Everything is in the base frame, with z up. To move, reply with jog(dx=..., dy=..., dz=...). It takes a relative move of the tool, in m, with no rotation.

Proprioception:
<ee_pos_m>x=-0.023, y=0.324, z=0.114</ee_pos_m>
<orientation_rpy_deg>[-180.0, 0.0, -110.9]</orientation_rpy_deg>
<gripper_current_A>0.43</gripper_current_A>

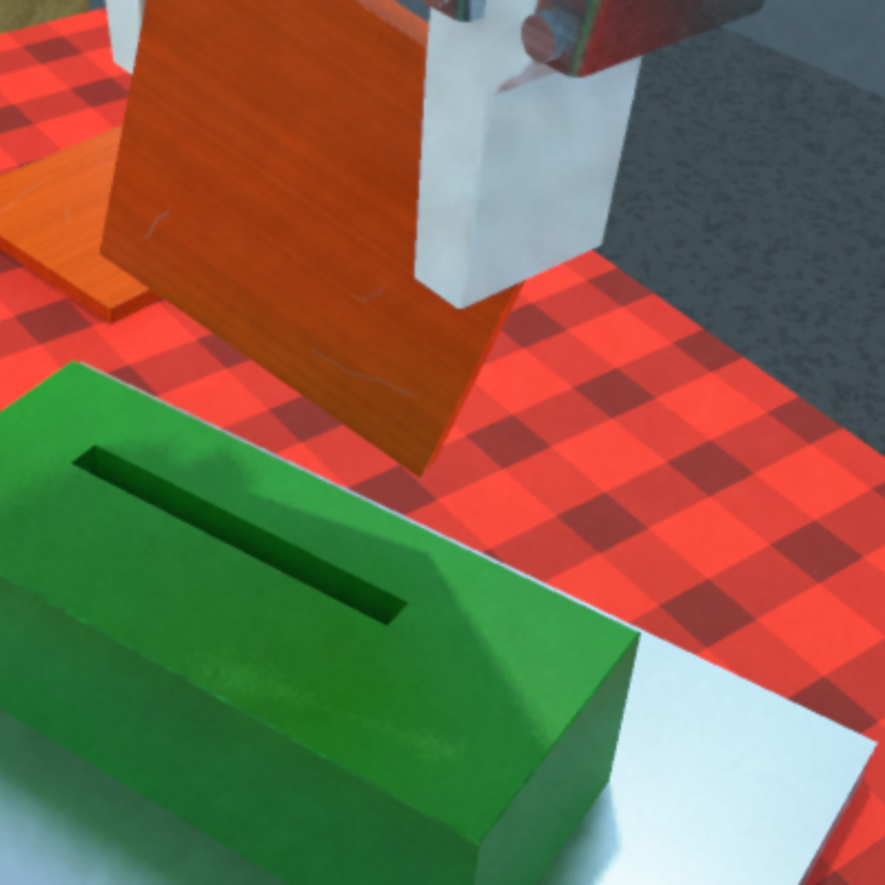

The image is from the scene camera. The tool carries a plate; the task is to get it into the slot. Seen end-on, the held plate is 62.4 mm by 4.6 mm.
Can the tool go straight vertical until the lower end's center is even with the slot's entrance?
jog(dx=0.000, dy=0.000, dz=-0.024)
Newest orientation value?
[-180.0, 0.0, -110.9]
